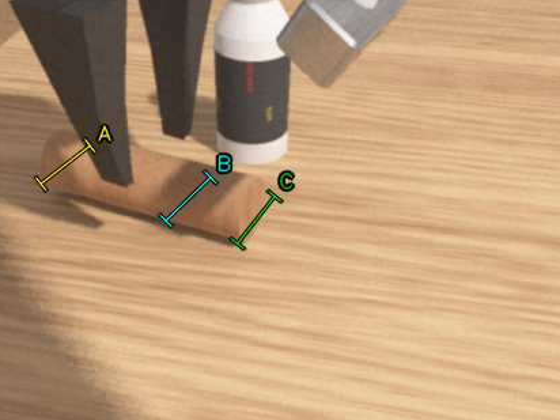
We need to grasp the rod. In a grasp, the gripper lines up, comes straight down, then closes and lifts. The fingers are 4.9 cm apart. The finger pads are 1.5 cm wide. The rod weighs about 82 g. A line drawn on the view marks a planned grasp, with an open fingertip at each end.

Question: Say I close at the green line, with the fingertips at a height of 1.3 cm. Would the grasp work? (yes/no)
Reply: yes
